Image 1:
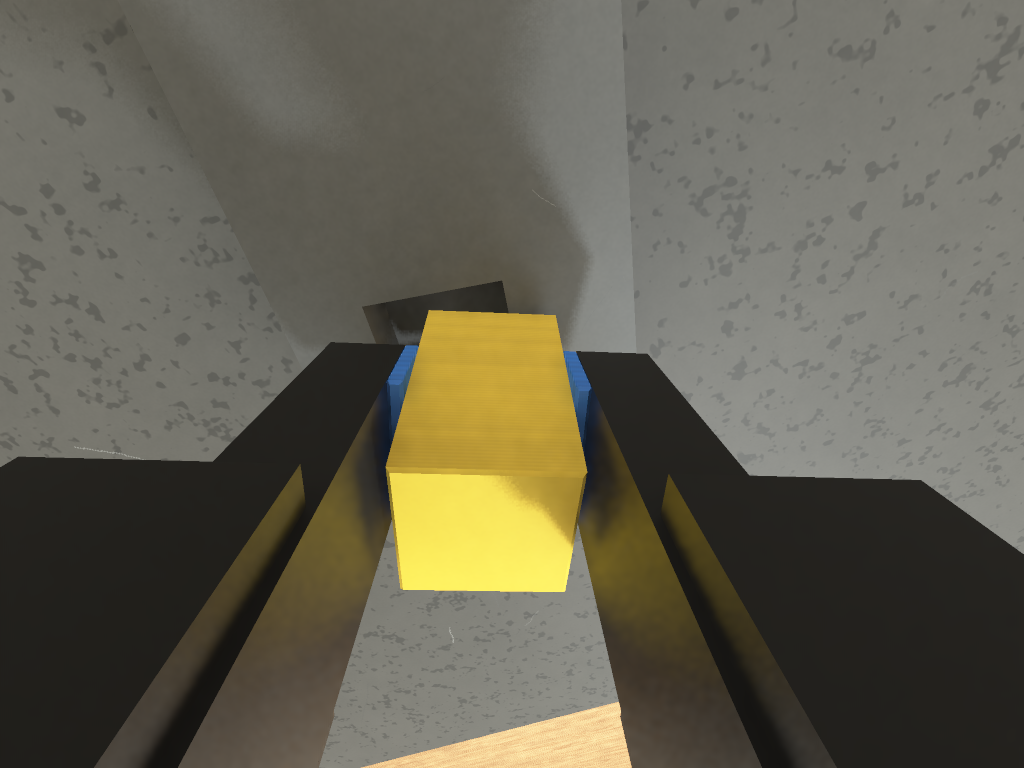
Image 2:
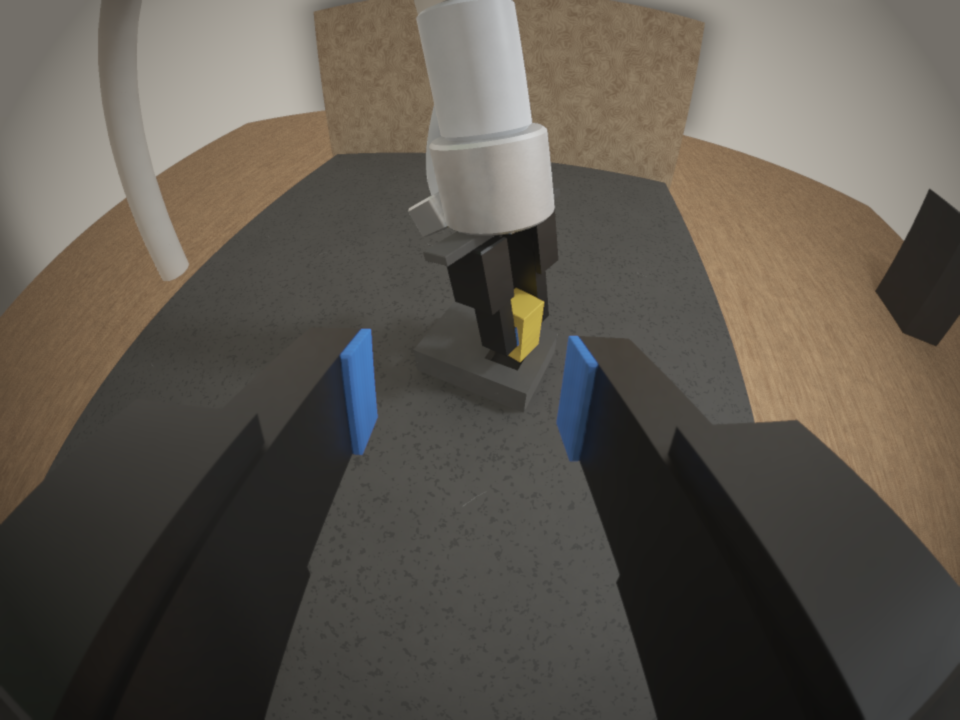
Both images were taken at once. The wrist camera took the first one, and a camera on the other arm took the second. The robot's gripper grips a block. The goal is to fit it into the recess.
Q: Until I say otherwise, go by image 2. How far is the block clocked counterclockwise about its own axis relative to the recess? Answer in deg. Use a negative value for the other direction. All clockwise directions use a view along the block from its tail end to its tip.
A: -13
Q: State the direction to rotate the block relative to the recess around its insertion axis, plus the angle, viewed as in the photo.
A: counterclockwise, 13°
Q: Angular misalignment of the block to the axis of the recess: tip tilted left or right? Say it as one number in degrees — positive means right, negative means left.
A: +1
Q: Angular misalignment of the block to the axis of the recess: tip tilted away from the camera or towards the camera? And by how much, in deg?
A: Away, 1°
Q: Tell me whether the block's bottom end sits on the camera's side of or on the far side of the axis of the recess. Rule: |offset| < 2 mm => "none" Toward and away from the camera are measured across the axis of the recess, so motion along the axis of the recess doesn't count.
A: Far side
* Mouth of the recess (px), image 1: [449, 354]
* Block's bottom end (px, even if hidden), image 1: [490, 365]
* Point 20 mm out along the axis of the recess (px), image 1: [442, 414]
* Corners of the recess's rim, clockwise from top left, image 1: [361, 306], [502, 280], [525, 396], [404, 417]
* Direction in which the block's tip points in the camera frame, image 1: [-0.02, -0.56, 0.83]
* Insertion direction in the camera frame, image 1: [-0.05, -0.56, 0.83]
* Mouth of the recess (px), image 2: [508, 352]
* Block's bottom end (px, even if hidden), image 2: [516, 345]
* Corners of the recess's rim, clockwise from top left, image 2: [499, 335], [531, 346], [517, 370], [484, 358]
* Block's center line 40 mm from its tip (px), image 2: [519, 306]
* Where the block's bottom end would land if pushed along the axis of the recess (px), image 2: [516, 347]
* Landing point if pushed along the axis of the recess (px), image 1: [490, 361]
